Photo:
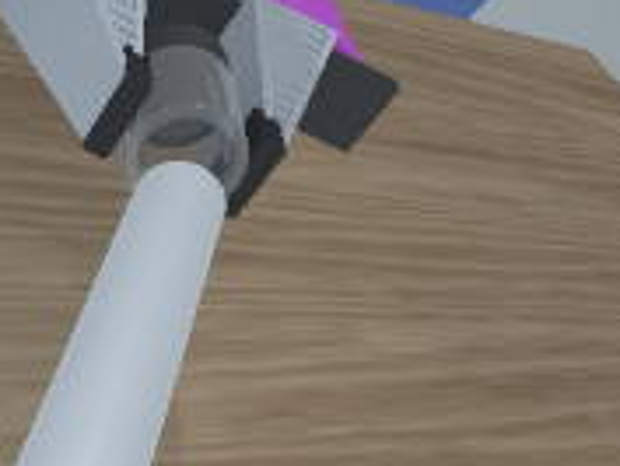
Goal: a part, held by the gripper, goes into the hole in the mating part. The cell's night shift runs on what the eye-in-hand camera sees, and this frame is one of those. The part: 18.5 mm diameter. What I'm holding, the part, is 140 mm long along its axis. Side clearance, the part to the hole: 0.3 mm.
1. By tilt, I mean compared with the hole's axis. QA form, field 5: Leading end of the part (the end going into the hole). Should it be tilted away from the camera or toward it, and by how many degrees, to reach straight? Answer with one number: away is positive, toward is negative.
-5°
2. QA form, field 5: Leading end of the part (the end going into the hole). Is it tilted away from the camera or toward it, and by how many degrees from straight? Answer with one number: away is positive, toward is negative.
5°
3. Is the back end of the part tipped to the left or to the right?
left
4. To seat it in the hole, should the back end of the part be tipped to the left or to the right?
right
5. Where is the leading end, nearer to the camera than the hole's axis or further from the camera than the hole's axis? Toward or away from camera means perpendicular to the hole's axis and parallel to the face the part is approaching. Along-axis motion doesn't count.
Further
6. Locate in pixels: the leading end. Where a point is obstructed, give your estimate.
(179, 202)
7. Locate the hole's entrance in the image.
(183, 161)
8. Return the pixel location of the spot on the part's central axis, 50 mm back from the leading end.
(127, 345)
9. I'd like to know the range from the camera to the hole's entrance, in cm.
23.0 cm
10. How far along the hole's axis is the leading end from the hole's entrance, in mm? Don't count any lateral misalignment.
12.2 mm
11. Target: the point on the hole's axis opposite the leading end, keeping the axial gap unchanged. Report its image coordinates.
(188, 192)
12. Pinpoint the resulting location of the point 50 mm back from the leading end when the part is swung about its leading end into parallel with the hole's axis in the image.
(199, 363)
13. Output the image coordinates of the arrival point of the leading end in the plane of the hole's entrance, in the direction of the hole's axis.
(175, 171)
